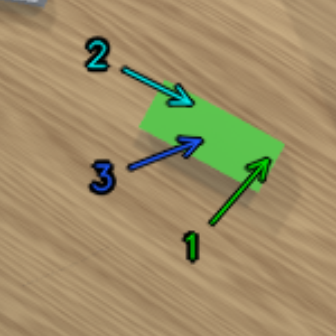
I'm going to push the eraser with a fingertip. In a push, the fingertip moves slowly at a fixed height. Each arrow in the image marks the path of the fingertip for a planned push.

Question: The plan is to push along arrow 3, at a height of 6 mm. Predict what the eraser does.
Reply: It slides, and turns clockwise by about 15° (seen from above).
